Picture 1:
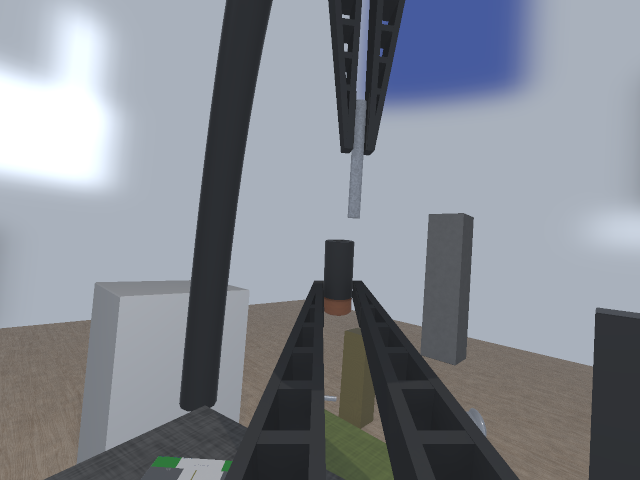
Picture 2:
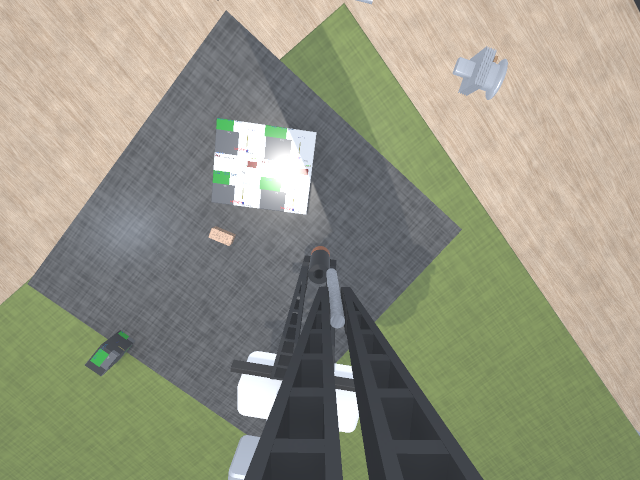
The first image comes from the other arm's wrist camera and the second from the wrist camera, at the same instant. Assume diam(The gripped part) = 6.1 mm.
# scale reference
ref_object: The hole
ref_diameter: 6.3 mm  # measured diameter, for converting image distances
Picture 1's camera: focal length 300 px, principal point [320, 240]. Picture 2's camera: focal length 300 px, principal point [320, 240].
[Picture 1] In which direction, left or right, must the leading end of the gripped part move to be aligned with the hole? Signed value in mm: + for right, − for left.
-6.2
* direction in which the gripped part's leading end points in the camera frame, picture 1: [-0.06, 1.00, 0.01]
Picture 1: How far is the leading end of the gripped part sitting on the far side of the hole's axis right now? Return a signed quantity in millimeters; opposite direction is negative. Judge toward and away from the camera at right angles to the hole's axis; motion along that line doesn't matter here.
+7.5
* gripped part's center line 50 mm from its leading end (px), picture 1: [359, 117]
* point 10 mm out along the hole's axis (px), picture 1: [340, 219]
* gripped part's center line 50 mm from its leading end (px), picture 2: [336, 312]
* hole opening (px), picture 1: [339, 240]
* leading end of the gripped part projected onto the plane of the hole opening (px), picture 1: [352, 239]
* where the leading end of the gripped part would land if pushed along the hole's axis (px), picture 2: [331, 265]
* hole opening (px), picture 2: [319, 274]
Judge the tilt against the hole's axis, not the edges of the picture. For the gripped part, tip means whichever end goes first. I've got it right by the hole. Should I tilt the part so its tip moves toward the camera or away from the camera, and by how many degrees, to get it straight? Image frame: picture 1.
Tip away from the camera, 5°
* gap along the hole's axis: 11.0 mm
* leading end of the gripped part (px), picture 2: [331, 273]
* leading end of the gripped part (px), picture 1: [353, 217]
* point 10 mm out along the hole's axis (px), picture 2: [318, 281]
